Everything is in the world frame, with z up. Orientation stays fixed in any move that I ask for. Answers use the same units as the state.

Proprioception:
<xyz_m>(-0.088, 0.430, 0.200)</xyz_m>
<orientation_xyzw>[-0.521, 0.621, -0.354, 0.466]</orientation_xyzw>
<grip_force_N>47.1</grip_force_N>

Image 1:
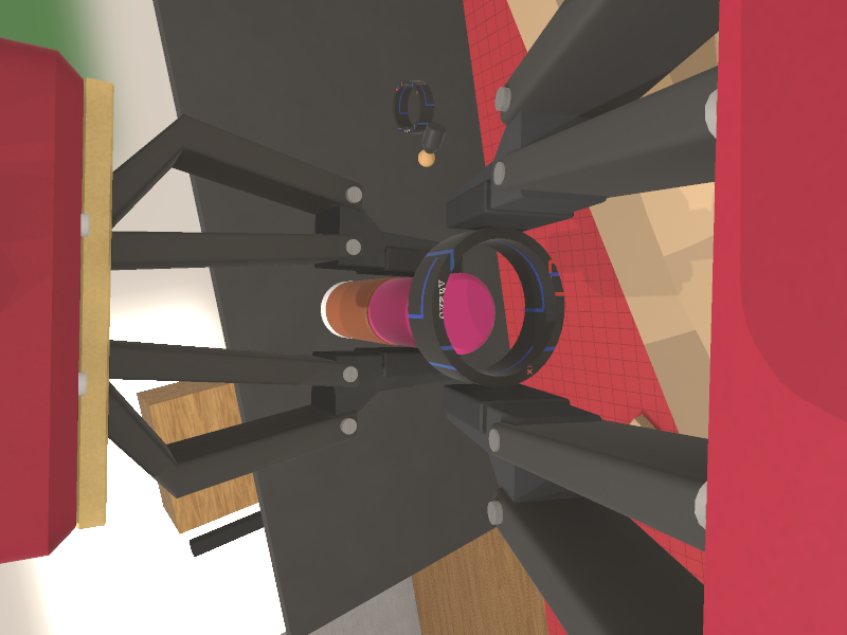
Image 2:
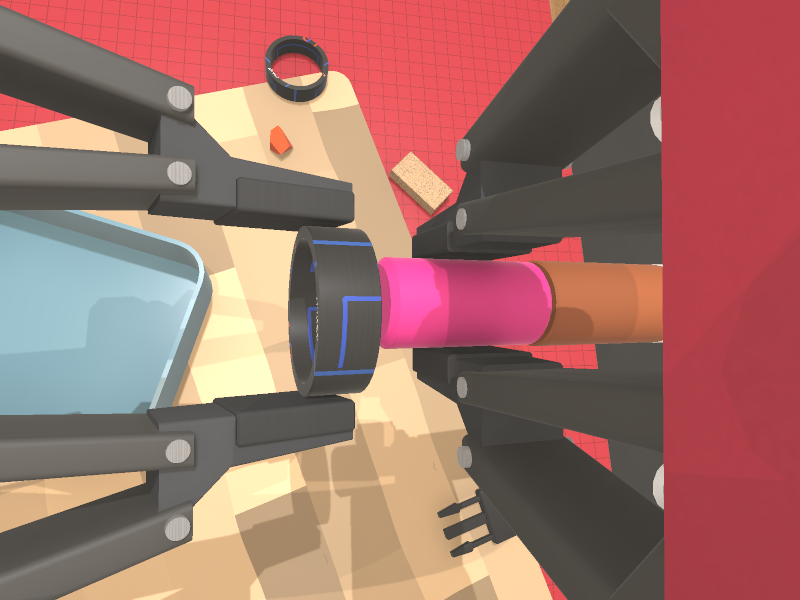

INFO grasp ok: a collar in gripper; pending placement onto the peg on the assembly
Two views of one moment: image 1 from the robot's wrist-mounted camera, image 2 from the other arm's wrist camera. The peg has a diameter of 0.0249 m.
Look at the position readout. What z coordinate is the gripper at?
0.200
